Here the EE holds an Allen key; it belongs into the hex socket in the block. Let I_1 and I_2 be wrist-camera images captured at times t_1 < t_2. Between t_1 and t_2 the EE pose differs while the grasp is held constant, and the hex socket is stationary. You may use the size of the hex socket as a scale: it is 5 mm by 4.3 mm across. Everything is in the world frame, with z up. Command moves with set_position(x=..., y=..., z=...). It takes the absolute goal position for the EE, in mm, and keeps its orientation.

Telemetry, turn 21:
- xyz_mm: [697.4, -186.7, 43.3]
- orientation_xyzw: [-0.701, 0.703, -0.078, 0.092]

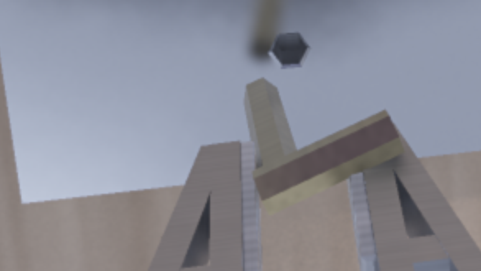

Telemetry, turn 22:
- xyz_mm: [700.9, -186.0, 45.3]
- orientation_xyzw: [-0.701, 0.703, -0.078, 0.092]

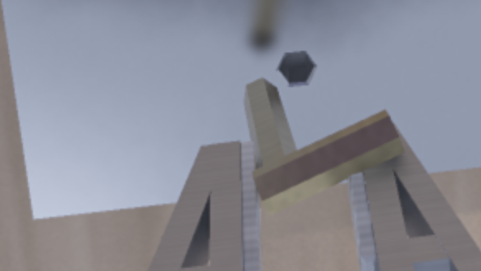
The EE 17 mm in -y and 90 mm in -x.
set_position(x=610.9, y=-203.0, z=45.3)
